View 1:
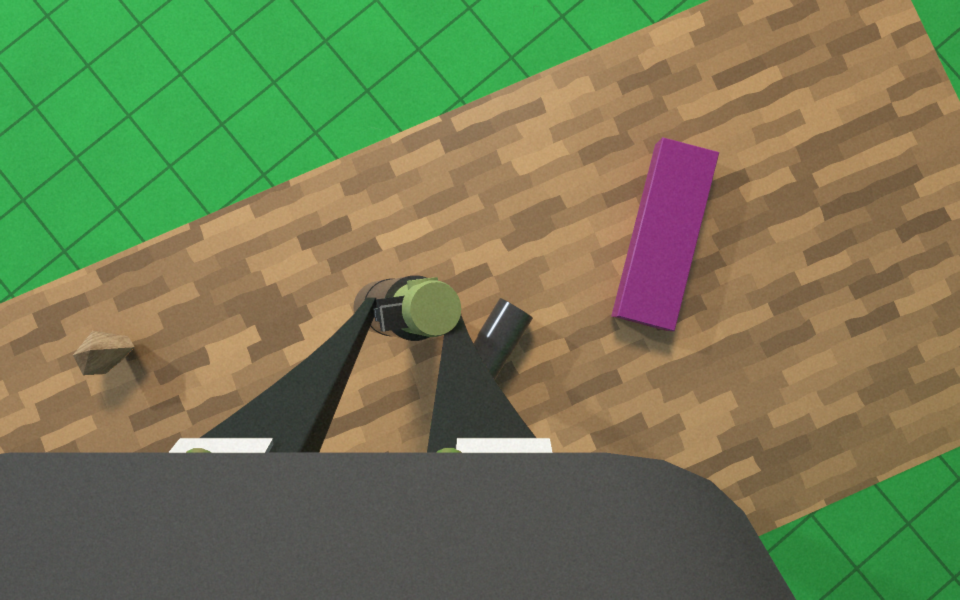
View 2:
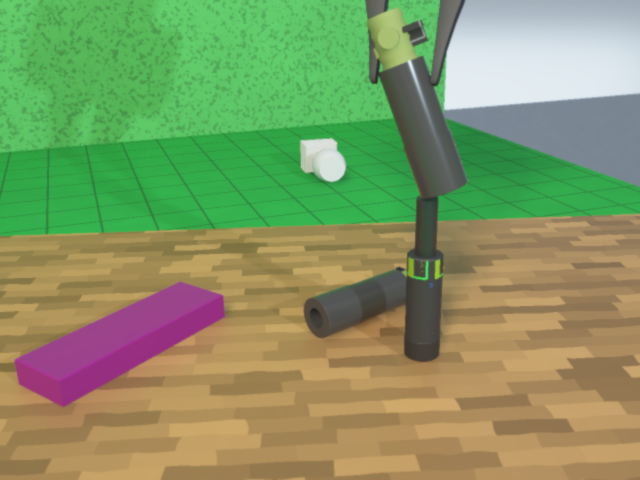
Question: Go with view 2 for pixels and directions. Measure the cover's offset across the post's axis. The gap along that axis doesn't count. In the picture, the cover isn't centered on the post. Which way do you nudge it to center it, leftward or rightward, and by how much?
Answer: Leftward, 7 mm

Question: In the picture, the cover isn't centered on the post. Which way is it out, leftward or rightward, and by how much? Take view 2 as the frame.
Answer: Rightward, 7 mm

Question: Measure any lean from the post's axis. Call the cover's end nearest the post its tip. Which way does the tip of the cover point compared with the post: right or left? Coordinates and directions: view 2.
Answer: Right

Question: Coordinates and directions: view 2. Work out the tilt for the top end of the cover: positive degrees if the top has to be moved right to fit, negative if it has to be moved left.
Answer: +21.2°

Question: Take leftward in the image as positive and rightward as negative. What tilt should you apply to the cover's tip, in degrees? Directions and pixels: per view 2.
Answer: 21.2°

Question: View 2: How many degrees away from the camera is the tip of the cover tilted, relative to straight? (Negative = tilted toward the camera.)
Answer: -5.4°

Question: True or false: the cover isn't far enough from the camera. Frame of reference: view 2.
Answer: True

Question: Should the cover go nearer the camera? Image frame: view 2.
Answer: No
